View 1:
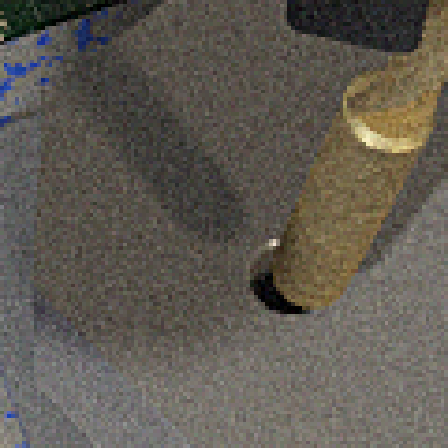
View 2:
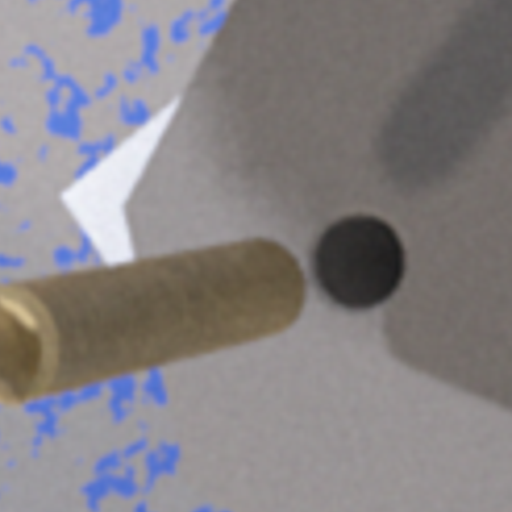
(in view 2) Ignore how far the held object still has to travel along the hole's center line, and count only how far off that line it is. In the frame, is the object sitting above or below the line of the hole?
Below
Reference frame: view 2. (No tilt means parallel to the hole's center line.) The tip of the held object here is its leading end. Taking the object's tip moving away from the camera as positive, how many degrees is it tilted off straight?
-5°
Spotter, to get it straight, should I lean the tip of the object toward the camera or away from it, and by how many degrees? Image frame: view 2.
Away from the camera, 5°
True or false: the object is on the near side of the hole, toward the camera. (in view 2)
False
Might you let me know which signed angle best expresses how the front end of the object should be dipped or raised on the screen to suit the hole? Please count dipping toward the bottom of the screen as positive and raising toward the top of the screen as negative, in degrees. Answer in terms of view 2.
+7°
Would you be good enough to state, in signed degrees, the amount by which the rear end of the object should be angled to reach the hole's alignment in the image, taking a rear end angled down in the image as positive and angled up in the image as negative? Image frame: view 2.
-7°
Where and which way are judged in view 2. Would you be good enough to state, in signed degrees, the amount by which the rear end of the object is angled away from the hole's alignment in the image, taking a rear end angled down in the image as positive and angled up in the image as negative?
+7°
